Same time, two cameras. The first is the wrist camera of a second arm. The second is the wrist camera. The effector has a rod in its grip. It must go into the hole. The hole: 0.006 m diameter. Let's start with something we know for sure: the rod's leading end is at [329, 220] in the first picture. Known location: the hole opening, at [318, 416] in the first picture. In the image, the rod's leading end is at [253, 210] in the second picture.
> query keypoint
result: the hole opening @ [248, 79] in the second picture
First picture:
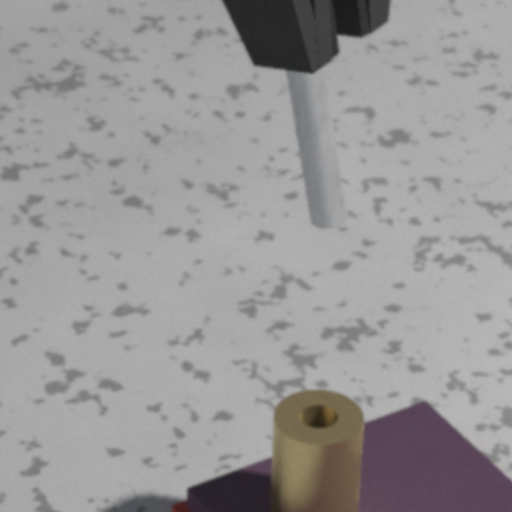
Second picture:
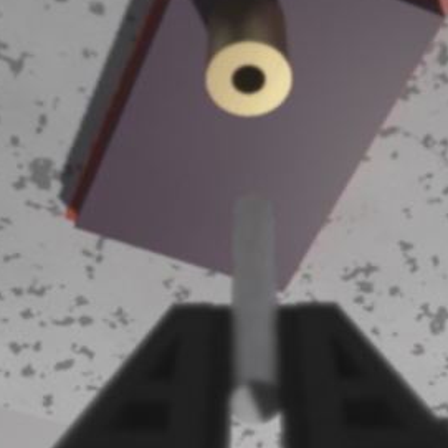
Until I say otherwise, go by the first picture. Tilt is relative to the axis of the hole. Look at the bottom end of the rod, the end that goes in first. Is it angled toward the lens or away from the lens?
toward

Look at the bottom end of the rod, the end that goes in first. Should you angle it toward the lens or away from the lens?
away

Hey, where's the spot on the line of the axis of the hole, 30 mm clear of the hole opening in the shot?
[327, 258]

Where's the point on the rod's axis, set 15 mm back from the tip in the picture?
[314, 128]

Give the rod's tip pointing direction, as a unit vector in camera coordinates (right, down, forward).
[0.12, 0.85, 0.51]

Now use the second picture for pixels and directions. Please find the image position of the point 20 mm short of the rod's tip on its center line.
[254, 278]

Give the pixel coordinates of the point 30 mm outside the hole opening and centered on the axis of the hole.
[251, 183]

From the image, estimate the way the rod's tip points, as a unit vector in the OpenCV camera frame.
[0.00, -0.40, 0.92]

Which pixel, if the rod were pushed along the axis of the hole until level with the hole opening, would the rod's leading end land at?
[249, 79]

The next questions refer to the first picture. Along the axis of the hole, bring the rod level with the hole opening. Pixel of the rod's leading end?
[319, 416]

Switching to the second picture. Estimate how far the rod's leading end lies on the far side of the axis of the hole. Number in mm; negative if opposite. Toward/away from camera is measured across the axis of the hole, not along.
0
